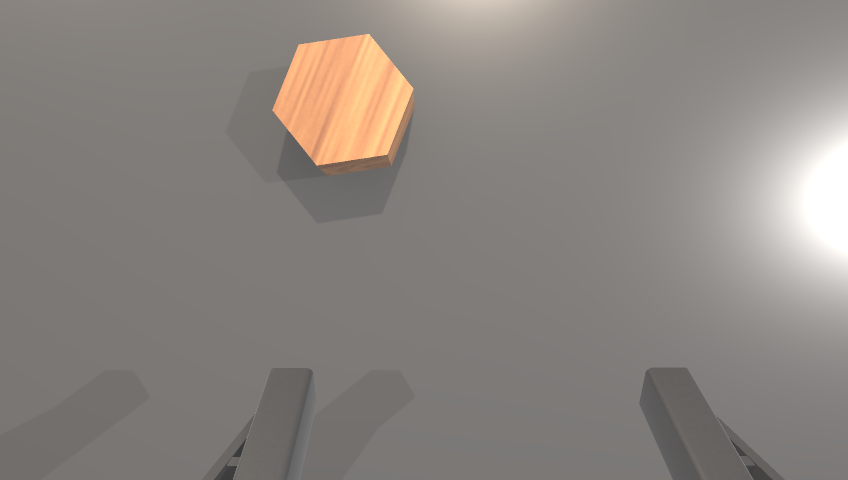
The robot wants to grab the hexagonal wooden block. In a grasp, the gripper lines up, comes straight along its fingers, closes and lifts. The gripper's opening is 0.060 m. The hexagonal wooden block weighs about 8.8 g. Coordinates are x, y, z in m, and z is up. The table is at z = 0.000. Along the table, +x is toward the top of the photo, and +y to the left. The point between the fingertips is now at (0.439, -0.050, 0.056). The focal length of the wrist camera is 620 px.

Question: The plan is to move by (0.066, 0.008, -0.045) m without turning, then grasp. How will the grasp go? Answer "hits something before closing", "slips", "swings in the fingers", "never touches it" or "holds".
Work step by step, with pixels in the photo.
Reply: Open fingertips: (315, 100) and (544, 100)
Their height above the table: 0.010 m
Way in: a finger hits the hexagonal wooden block at (305, 128).
Answer: hits something before closing

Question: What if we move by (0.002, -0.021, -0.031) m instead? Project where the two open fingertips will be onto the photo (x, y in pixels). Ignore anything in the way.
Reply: (426, 352) and (683, 352)

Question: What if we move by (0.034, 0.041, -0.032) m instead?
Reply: (168, 217) and (420, 217)

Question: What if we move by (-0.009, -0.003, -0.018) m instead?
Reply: (344, 411) and (626, 411)

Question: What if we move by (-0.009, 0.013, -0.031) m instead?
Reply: (280, 402) and (538, 401)
